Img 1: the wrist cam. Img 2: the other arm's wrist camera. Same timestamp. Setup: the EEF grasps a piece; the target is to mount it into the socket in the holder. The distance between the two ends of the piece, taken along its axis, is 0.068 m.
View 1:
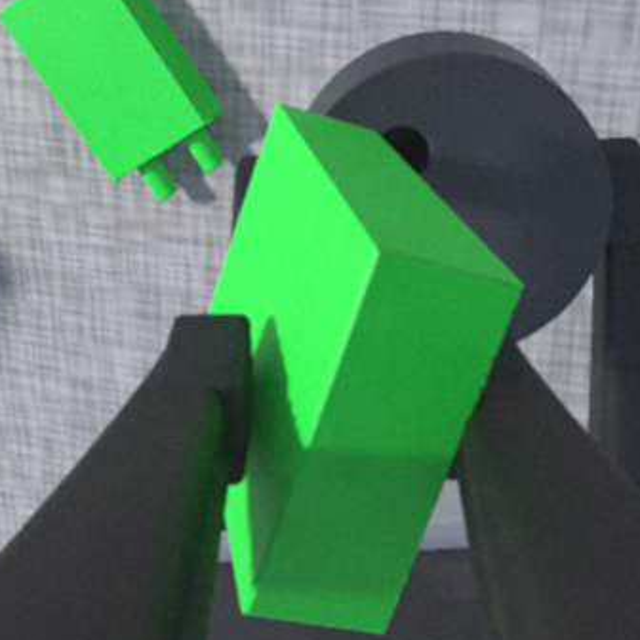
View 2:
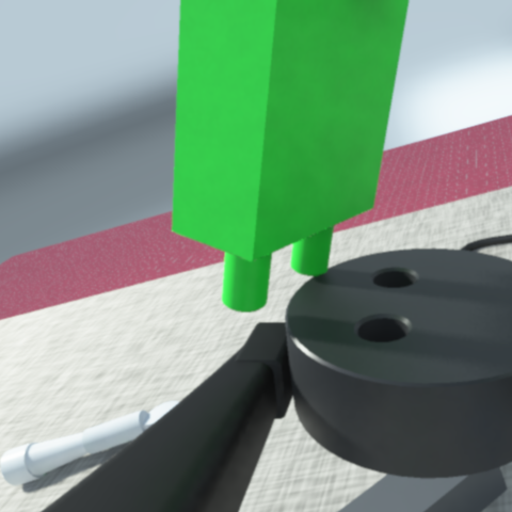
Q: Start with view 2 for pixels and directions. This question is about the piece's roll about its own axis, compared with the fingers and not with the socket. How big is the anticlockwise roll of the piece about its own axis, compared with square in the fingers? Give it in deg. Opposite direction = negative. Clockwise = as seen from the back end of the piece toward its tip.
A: -20
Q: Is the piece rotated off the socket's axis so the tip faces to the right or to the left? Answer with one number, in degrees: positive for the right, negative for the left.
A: -11
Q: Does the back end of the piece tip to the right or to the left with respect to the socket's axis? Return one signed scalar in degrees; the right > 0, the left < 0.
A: 11
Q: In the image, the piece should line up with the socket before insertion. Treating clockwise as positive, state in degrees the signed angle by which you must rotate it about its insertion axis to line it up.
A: -20°
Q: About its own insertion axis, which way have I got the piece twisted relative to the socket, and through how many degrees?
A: Clockwise, through 20 degrees.
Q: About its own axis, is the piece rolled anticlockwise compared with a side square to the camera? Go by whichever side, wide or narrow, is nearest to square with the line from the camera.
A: no
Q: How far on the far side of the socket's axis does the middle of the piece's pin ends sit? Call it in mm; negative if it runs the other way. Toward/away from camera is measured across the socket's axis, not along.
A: 5.2
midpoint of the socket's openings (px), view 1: x=402, y=215
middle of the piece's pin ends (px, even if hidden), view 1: x=271, y=213
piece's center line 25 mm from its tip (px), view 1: x=300, y=276
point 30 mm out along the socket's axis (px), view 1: x=417, y=301
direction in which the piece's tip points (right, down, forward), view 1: [-0.23, -0.32, 0.92]
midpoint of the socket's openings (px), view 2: x=389, y=300
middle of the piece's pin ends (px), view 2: x=279, y=285
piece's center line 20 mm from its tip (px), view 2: x=292, y=172
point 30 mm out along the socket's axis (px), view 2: x=384, y=119
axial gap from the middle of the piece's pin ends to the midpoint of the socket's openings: 1.7 mm
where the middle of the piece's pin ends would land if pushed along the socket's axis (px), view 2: x=280, y=294
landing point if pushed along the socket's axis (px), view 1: x=272, y=209
